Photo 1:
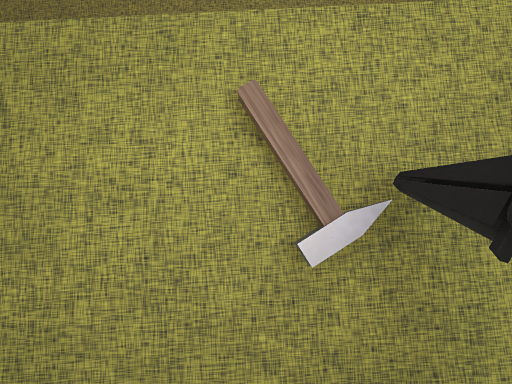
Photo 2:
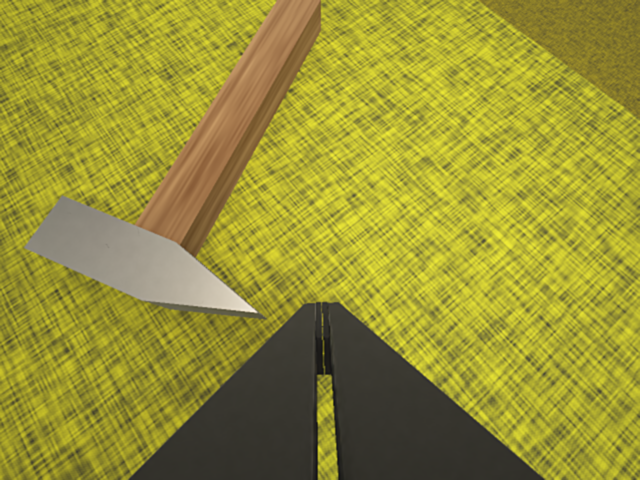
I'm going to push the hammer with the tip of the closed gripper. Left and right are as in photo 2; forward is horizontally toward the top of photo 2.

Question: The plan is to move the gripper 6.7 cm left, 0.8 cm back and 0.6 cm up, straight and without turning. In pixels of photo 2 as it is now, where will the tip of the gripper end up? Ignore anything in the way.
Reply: (154, 337)

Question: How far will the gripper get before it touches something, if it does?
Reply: About 1.6 cm
